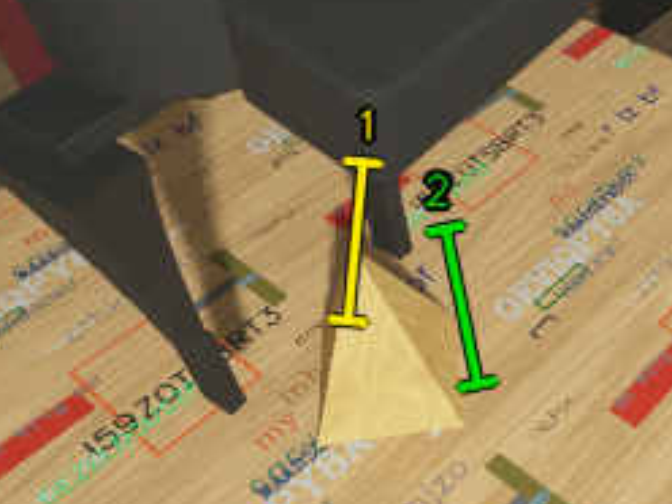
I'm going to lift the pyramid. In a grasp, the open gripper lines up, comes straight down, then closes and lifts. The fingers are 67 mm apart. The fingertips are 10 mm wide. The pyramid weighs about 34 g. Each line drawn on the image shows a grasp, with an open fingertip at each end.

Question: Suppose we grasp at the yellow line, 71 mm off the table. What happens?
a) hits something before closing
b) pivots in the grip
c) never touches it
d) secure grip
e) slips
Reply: c
